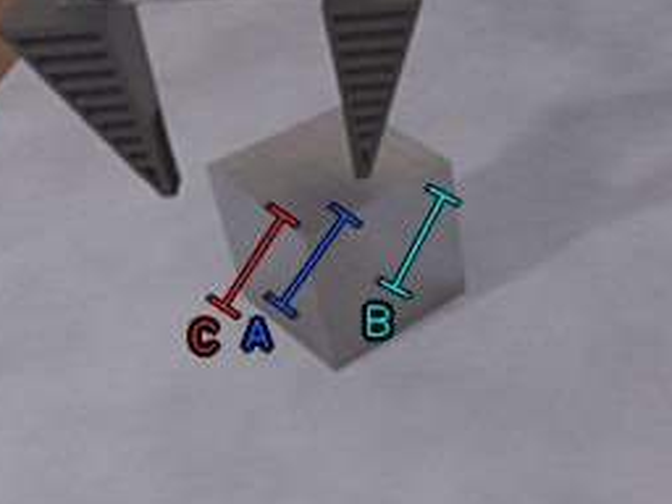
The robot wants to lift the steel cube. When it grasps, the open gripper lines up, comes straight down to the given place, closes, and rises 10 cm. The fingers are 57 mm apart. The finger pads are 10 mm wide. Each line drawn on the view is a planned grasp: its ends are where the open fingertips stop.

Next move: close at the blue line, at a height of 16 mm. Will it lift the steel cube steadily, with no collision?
No.
